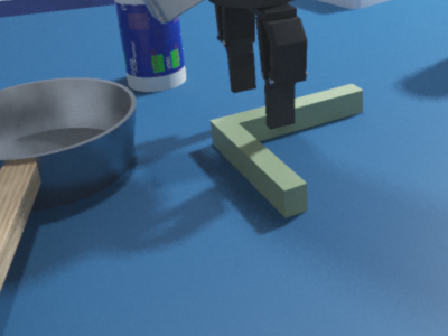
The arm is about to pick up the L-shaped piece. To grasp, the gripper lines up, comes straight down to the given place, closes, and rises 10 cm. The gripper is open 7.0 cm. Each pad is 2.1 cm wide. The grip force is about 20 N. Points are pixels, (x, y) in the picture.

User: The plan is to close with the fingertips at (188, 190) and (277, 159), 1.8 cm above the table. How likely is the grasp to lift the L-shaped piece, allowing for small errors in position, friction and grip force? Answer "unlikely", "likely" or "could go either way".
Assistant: could go either way
